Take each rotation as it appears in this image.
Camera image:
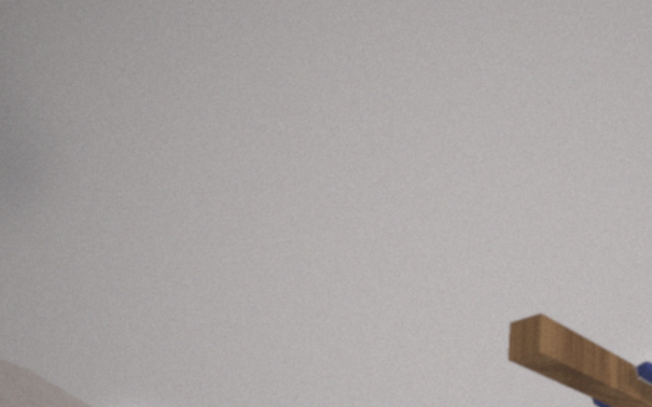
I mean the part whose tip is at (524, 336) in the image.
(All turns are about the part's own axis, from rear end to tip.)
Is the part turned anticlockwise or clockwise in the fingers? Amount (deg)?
Clockwise, 18.6°
